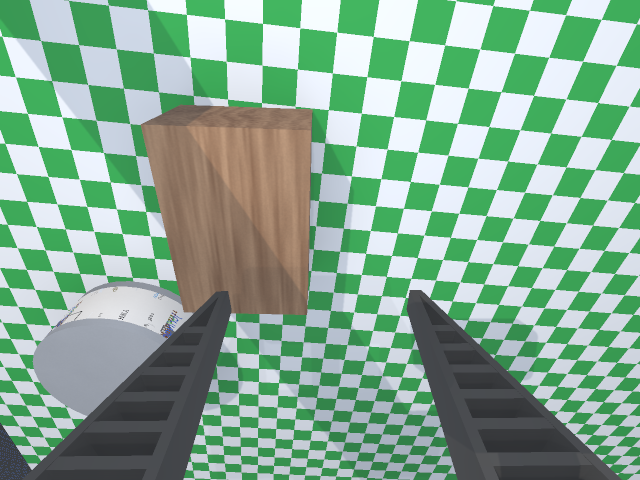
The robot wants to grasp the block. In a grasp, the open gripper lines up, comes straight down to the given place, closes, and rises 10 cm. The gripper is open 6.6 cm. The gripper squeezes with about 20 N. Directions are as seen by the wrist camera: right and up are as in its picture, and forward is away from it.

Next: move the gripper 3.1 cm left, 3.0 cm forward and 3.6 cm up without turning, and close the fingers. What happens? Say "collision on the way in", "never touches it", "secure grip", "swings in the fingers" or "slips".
secure grip

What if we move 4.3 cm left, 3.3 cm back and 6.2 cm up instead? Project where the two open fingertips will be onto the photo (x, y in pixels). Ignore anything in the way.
(41, 94) and (283, 92)

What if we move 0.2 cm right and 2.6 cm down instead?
(235, 370) and (413, 369)

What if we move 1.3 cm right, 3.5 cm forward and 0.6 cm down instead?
(277, 299) and (417, 298)

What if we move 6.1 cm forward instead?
(259, 281) and (379, 280)
